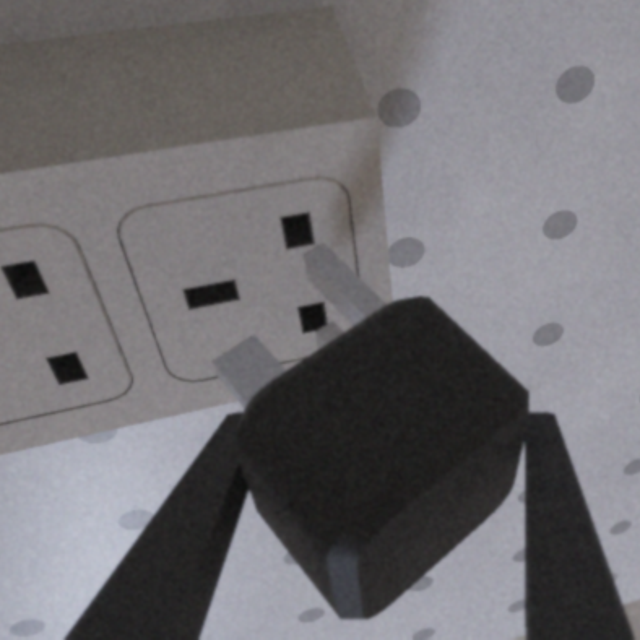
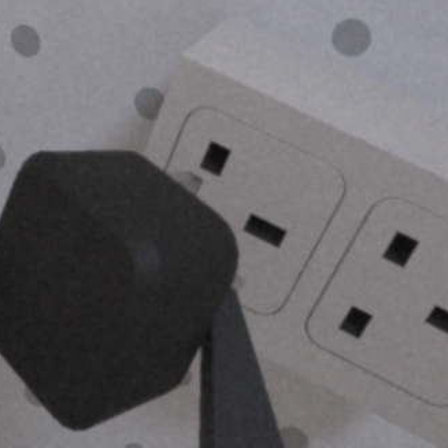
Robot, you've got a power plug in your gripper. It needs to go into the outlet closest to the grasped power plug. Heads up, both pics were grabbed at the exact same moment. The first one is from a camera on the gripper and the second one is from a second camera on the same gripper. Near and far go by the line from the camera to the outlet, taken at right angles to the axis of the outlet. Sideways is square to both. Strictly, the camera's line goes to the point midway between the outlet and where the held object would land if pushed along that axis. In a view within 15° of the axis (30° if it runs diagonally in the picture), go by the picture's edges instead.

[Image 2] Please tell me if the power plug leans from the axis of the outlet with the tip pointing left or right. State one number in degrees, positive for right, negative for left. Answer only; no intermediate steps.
26

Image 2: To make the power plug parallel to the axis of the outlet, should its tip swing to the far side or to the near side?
Near side

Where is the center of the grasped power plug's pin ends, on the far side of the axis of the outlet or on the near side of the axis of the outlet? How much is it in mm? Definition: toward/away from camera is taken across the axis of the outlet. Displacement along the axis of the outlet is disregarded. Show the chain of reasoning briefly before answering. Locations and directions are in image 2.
Image 2: tip at (203,255), outlet at (235,215)
Image 1: tip at (272,328), outlet at (254,286)
Let g be the gap along the axis, d the offset away from image 2's camera, and s the offset to the right in image 2
s ≈ -2.1 mm
In image 2 it looks 10.6 mm out along the axis: 0.51 g + 0.86 d + 0.01 s = 10.6
In image 1 it looks 7.5 mm out along the axis: 0.66 g - 0.75 d + 0.01 s = 7.5
Solving: g = 15.2 mm, d = 3.3 mm
So: 3.3 mm to the far side

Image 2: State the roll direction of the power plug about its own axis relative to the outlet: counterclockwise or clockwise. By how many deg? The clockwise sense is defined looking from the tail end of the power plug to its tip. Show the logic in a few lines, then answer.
Across its tip, its midline runs from (177,308) to (230,199)
Matched to the outlet, that would run from (176,307) to (232,200)
So it's rolled about 2° counterclockwise
So: 2 degrees counterclockwise
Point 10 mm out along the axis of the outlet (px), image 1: (259,323)
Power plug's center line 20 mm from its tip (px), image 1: (344,408)
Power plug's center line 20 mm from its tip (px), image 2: (142,268)
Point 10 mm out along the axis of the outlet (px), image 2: (224,236)
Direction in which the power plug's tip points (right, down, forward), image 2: [0.61, 0.03, 0.79]
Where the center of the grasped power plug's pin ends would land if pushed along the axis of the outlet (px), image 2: (221,222)
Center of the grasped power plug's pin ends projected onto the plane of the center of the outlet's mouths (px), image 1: (263,270)

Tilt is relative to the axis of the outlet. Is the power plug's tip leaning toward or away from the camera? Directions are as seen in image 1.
It's leaning toward the camera.
